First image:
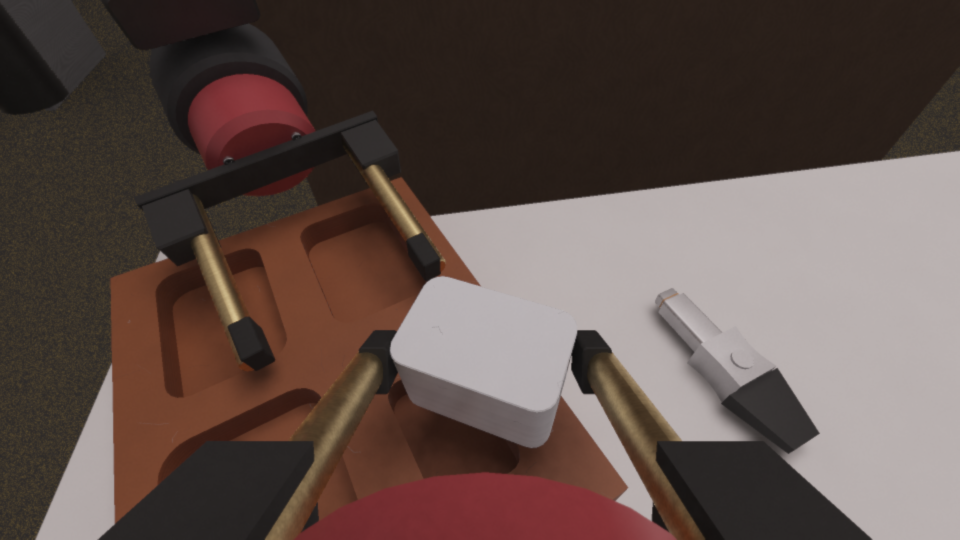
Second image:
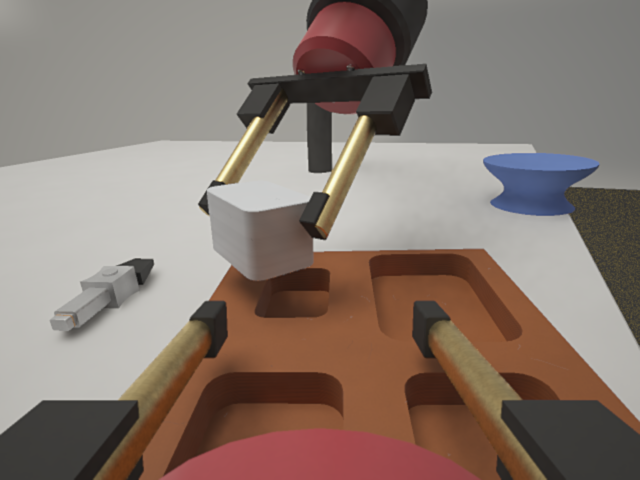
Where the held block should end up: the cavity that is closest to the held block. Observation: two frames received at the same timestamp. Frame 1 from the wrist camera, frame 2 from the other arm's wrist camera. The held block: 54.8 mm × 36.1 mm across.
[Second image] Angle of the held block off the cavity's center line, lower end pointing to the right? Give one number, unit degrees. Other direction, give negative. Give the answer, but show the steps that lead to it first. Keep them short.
Lower end at (261,255)
30 mm back along its center line: (257,200)
If it were straight, that would be at (255,200)
The difference has a component of 2.3 px to the right
At about 2.01 px/mm, that's 2.3 / 2.01 = 1.1 mm
Its tail end leans asin(1.1 / 30) = 2° that way, so its lower end points to the left
Answer: -2
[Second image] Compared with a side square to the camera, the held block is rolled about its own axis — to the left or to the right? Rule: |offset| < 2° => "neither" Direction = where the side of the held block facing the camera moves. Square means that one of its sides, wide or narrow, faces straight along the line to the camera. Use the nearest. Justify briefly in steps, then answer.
Across its lower end, its midline runs from (229,263) to (290,247)
Square to the camera, that would run from (226,257) to (295,252)
So it's rolled about 26° to the right
Answer: right
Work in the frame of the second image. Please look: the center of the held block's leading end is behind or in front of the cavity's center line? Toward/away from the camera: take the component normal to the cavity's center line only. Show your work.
The second image: lower end at (261,255), cavity at (295,290)
The first image: lower end at (487,380), cavity at (451,422)
Let g be the gap along the axis, d the offset away from the second image's camera, and s the offset to the right in the second image
s ≈ -16.7 mm
In the second image it looks 19.8 mm out along the axis: 0.88 g + 0.47 d + 0.02 s = 19.8
In the first image it looks 11.8 mm out along the axis: 0.36 g - 0.82 d - 0.44 s = 11.8
Solving: g = 20.9 mm, d = 3.7 mm
Answer: behind
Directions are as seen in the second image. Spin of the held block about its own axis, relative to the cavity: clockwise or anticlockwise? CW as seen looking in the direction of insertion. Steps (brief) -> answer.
Across its lower end, its midline runs from (229,263) to (290,247)
Matched to the cavity, that would run from (227,254) to (295,255)
So it's rolled about 39° anticlockwise
Answer: anticlockwise
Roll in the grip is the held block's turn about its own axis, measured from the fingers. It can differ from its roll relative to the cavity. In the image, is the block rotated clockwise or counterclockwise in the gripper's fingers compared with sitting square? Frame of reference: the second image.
clockwise
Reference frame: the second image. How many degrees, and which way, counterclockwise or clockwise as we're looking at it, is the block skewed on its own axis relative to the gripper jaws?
21 degrees clockwise
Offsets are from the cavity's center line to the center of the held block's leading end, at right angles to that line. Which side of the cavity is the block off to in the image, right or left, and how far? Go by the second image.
Left, 16.7 mm
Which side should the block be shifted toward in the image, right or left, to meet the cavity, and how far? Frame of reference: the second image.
Right, 16.7 mm
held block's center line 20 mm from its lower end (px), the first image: (485,355)
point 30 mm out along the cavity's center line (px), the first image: (445,391)
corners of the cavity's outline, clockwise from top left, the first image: (382,388), (459,349), (527,461), (440,516)
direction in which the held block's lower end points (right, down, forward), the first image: [0.04, 0.64, 0.77]
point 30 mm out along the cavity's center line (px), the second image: (291,238)
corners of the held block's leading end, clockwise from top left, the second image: (209,247), (266,233), (318,264), (253,283)
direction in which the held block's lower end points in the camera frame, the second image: [0.00, 0.93, 0.36]
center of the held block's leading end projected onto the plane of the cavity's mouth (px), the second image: (264,290)
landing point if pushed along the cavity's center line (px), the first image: (487,402)
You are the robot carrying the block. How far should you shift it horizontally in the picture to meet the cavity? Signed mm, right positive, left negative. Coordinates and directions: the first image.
-15.7 mm
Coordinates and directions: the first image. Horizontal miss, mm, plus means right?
15.7 mm
